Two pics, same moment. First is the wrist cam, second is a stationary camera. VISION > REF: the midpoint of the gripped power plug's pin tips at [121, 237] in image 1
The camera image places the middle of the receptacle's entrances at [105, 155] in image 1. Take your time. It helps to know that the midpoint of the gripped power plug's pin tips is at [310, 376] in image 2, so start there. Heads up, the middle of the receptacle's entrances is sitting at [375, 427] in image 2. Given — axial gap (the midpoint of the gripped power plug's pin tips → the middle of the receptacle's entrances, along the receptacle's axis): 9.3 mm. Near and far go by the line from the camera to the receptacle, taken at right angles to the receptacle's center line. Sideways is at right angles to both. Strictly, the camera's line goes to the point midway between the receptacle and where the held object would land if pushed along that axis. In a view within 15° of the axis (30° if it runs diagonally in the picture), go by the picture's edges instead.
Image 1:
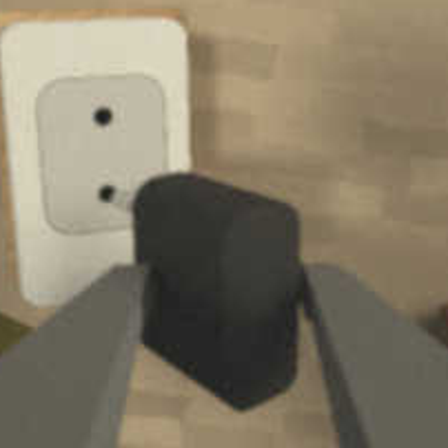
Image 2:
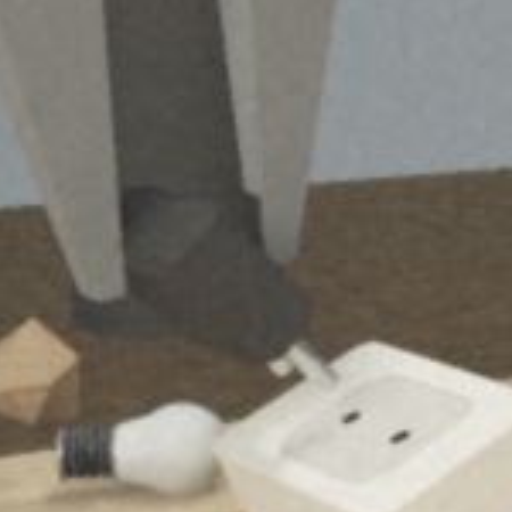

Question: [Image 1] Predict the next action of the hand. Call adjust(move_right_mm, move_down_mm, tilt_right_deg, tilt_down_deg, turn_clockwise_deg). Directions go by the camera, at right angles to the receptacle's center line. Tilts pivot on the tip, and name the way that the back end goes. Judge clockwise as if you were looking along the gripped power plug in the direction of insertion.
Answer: adjust(-1.5, -17.6, -20, 1, 0)
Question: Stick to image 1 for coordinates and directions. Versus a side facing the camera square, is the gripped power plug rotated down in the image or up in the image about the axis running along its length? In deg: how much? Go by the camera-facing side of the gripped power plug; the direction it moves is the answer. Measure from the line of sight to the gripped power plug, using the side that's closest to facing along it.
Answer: down, 36°
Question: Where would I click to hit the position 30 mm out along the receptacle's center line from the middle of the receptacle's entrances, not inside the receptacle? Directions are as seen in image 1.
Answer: [132, 188]
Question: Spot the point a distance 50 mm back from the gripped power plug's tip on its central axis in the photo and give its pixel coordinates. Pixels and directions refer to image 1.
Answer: [269, 312]
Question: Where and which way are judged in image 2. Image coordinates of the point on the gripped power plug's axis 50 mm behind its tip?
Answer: [143, 223]
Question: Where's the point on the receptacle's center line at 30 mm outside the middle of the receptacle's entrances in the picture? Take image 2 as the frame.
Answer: [319, 304]
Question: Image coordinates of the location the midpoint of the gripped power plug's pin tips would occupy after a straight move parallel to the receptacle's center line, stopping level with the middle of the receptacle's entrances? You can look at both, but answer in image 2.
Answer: [327, 412]
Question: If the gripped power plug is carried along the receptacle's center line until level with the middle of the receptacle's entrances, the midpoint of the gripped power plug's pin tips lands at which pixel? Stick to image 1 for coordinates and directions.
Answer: [113, 225]
